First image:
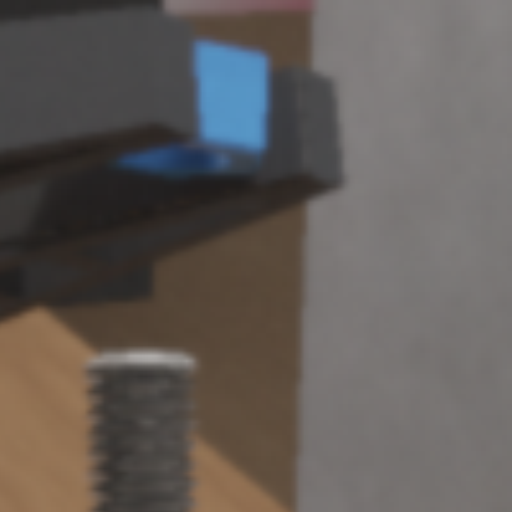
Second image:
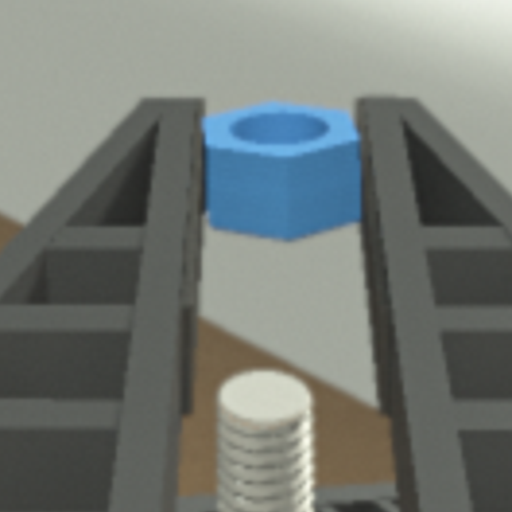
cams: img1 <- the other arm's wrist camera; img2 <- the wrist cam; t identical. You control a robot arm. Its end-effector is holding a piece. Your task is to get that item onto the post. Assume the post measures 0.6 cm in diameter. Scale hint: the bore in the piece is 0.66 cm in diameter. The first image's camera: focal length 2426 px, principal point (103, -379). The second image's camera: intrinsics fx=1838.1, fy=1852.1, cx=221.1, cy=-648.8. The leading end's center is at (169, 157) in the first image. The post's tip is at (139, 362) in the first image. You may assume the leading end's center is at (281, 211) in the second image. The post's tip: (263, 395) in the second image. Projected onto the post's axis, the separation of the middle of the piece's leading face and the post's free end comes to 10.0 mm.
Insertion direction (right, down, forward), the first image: [0.01, 0.90, -0.43]
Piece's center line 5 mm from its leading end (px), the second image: (279, 129)
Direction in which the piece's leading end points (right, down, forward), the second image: [0.03, 0.99, -0.10]
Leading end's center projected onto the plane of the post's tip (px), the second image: (282, 368)
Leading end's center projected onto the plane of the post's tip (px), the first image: (174, 353)
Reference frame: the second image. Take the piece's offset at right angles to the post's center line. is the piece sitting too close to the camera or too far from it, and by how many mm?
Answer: too far from the camera, 3.0 mm
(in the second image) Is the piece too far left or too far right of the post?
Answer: right
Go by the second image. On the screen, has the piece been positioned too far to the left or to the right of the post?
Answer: It has been positioned too far to the right.
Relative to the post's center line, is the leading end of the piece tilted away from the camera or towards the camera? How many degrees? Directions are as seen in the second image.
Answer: 5 degrees towards
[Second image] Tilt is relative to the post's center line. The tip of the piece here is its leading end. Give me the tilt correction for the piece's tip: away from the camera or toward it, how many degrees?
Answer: Away from the camera, 5°
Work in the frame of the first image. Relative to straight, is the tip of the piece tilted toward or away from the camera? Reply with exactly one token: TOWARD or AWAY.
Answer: AWAY
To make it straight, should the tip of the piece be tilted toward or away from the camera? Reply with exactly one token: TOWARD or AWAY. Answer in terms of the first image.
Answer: TOWARD
